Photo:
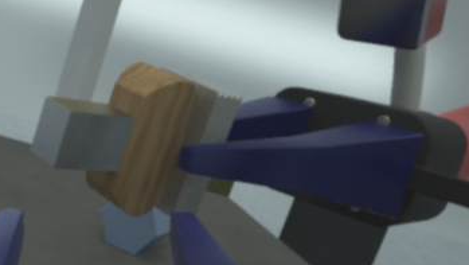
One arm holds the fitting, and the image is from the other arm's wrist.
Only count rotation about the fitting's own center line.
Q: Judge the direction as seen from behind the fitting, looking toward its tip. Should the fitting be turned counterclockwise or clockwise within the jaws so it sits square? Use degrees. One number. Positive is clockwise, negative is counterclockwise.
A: 7
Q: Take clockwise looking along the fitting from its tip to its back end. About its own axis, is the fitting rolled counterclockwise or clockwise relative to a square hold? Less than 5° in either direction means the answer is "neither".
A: Clockwise
